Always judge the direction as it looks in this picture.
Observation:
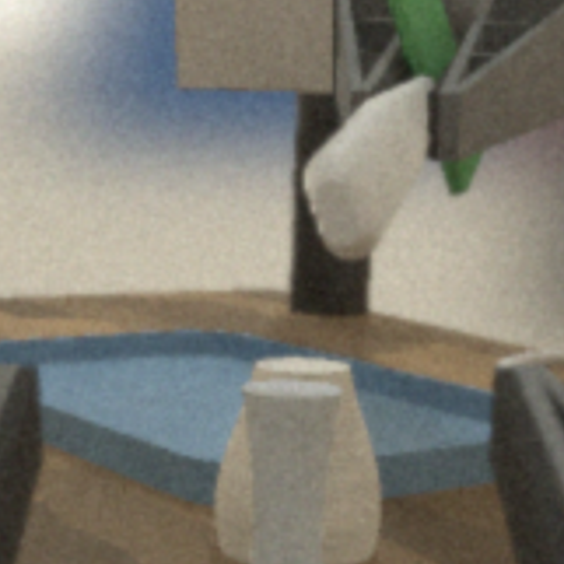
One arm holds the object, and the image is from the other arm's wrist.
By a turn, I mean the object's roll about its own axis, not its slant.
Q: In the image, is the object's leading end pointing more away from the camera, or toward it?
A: toward

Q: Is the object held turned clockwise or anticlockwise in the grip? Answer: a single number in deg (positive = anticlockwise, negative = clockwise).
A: +19
